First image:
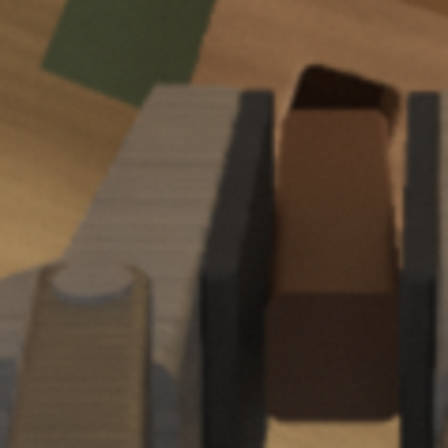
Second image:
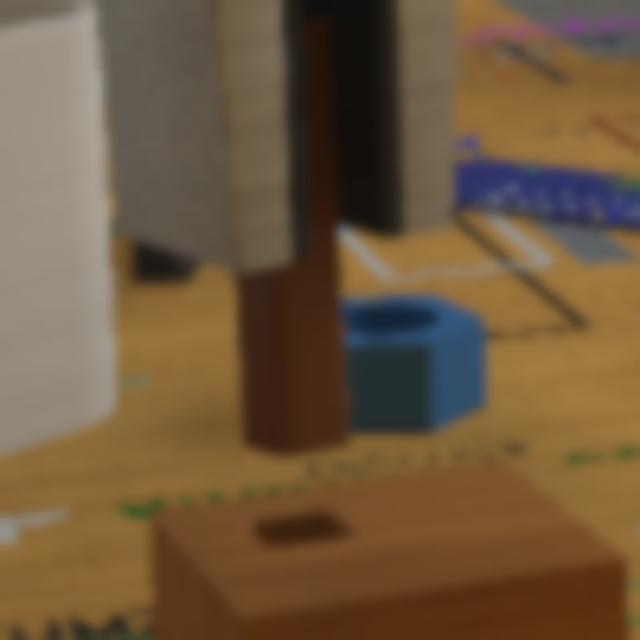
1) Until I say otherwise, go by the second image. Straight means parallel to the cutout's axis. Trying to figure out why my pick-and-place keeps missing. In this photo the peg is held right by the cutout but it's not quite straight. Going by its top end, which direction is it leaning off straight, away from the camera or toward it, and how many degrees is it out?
Away from the camera, 6°
